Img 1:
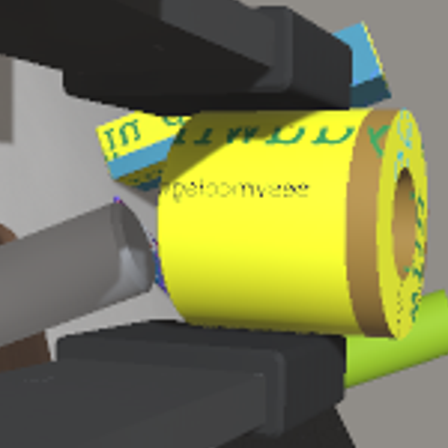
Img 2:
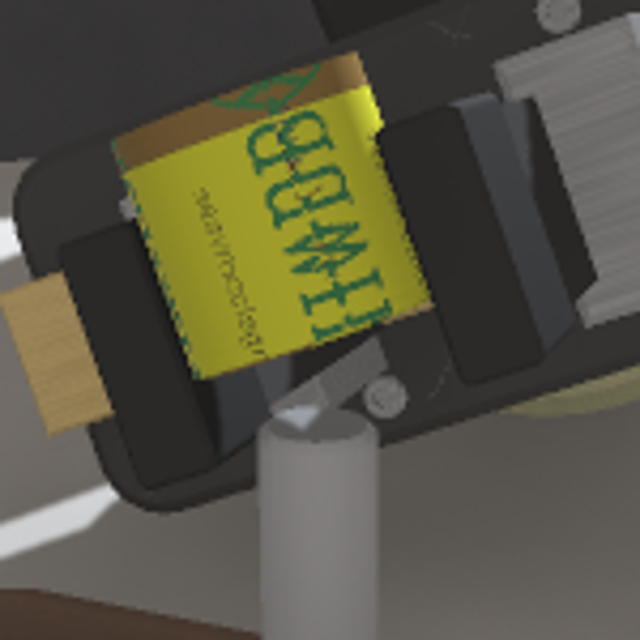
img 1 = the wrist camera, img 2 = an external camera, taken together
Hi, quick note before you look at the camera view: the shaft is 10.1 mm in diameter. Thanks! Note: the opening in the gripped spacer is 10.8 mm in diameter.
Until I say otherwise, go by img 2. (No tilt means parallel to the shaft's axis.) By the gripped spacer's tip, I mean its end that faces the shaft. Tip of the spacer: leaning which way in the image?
Right
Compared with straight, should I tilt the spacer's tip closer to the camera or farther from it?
Farther from the camera.
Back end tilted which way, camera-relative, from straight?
Away from the camera.
